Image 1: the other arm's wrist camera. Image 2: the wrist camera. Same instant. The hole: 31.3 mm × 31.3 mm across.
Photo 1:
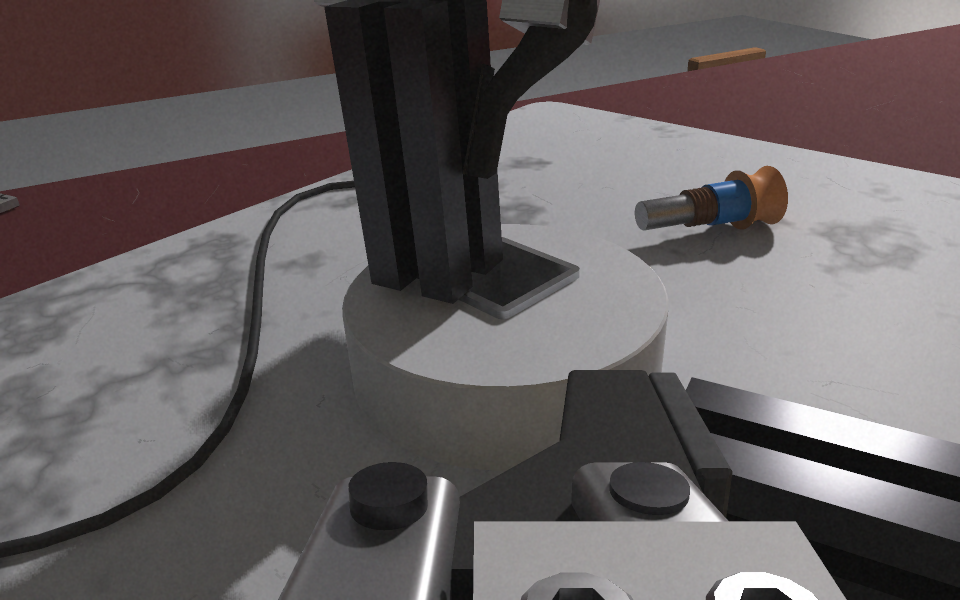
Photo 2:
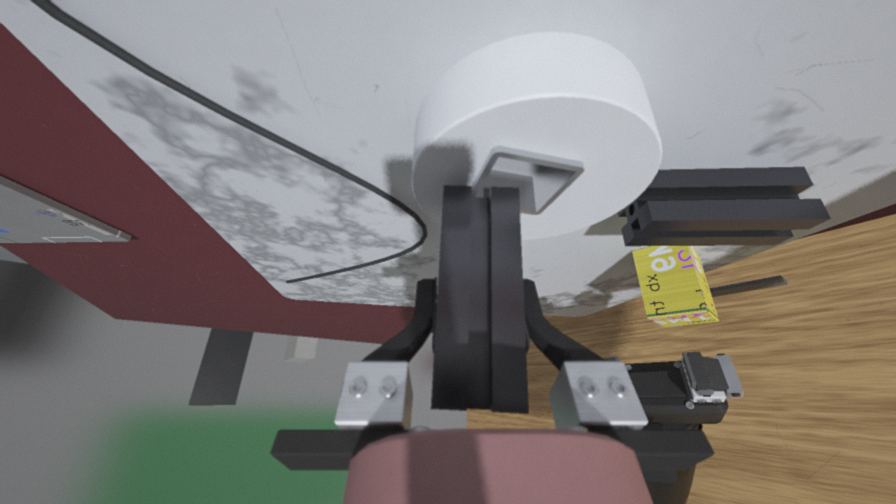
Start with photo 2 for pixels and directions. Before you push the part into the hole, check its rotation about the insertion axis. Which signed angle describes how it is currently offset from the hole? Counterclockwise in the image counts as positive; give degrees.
+14.6°
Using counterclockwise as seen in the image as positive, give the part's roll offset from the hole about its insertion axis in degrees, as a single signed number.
14.6
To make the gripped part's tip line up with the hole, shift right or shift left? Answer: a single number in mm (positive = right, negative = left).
17.8
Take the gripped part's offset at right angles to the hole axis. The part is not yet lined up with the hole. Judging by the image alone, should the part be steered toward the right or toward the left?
Toward the right
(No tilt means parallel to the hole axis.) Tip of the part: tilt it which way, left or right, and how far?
1.7° to the left
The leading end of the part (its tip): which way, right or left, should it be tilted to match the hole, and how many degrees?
Left, 1.7°
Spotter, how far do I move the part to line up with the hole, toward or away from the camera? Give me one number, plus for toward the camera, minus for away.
+8.7 mm
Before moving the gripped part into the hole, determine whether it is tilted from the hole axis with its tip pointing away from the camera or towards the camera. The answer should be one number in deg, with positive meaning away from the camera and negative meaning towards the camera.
-1.1
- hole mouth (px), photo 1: (501, 270)
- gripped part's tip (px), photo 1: (438, 271)
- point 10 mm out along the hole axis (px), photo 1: (500, 242)
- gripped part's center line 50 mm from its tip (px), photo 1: (420, 114)
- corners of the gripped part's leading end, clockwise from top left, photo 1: (371, 283), (425, 243), (503, 259), (453, 304)
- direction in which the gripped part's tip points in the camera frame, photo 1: [0.07, 0.86, 0.51]
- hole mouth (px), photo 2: (520, 188)
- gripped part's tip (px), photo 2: (478, 205)
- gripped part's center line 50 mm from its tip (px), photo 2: (477, 319)
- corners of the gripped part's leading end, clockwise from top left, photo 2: (443, 185), (519, 187), (507, 222), (444, 220)
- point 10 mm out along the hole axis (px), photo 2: (521, 209)
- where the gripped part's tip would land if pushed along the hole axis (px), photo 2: (478, 202)
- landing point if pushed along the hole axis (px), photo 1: (438, 275)
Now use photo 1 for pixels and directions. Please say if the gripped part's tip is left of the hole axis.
yes
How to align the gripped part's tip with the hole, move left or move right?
right
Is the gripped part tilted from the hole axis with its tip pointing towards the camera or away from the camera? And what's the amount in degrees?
away, 0.3°
